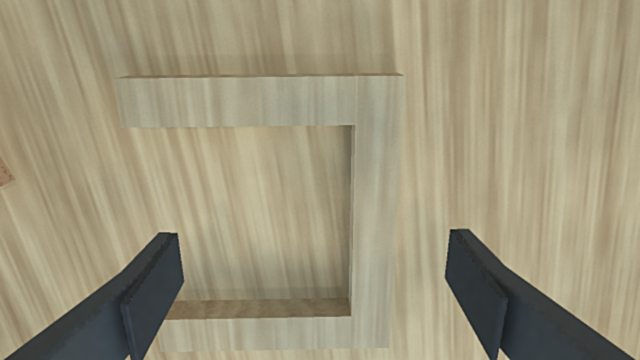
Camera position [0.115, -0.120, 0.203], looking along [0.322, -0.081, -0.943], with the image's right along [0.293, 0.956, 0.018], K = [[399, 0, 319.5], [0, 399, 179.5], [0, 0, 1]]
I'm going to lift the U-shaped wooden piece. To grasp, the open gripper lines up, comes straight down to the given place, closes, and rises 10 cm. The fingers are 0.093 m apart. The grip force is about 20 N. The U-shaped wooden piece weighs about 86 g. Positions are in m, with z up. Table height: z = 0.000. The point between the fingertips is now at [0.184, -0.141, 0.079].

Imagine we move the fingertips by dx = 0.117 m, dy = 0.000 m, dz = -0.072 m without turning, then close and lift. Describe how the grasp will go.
The fingers miss it, and close on air.
